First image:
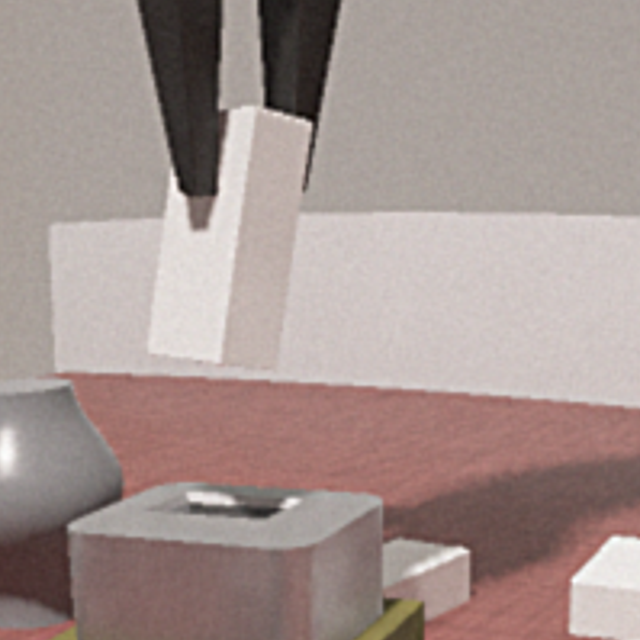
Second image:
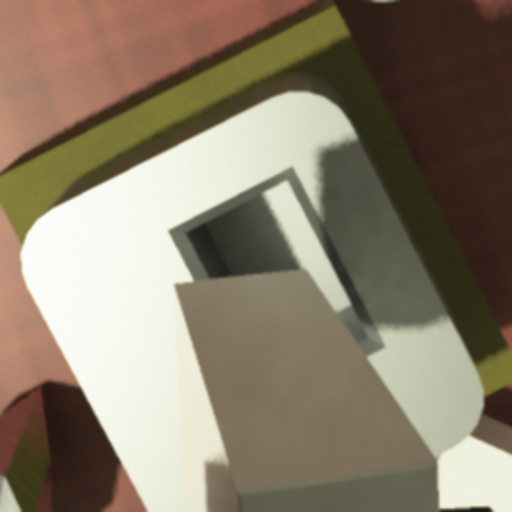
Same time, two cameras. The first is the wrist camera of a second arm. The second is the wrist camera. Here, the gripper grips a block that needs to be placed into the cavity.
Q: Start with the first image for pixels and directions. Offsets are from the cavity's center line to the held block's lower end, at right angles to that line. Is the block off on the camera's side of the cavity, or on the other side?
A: the camera's side

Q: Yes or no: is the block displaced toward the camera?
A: Yes

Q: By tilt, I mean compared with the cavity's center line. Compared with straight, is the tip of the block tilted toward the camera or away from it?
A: The tip is tilted 5° toward the camera.

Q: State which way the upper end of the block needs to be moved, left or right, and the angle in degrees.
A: Left, 9 degrees

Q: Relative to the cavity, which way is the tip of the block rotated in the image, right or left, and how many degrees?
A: Left, 9 degrees

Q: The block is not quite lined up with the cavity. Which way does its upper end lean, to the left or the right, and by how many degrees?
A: To the right, 9°

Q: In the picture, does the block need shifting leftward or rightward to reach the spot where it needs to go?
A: It needs shifting rightward.

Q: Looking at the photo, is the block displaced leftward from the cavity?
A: Yes
